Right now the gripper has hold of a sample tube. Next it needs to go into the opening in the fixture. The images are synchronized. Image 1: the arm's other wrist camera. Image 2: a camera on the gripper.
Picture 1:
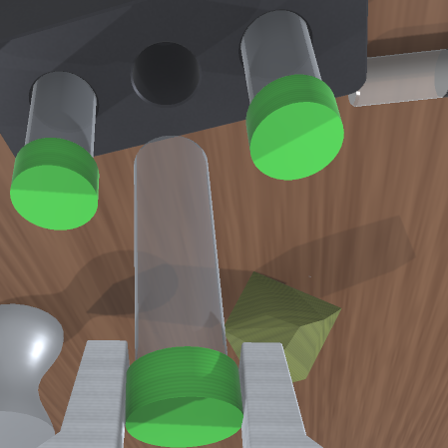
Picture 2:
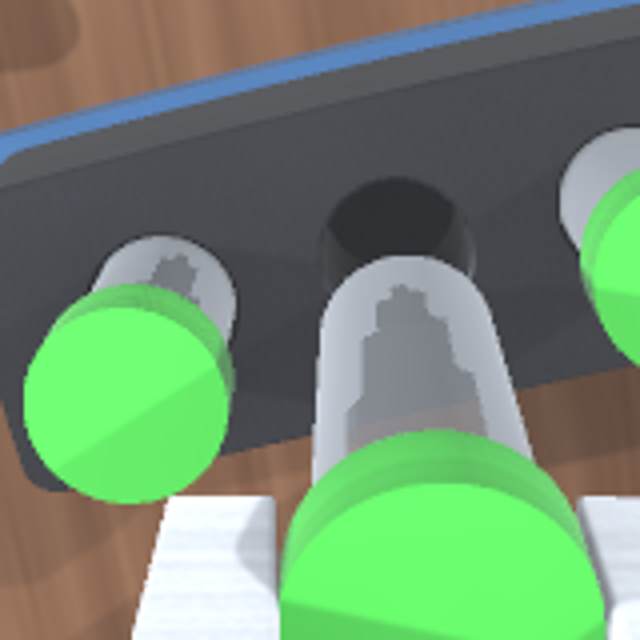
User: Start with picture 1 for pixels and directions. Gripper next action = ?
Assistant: It's lined up and straight, so push it straight in.
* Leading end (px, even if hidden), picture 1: [170, 163]
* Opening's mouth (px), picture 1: [166, 76]
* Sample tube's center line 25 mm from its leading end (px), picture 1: [175, 244]
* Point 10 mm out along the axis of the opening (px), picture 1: [167, 99]
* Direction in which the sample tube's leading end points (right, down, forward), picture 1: [-0.05, -0.85, 0.52]
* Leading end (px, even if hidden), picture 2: [406, 337]
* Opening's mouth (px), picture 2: [396, 254]
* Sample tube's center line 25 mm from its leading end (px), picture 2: [416, 418]
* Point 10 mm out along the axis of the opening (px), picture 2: [399, 274]
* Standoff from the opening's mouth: 34.5 mm
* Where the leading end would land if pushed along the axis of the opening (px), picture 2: [395, 256]
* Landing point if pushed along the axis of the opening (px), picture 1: [166, 75]
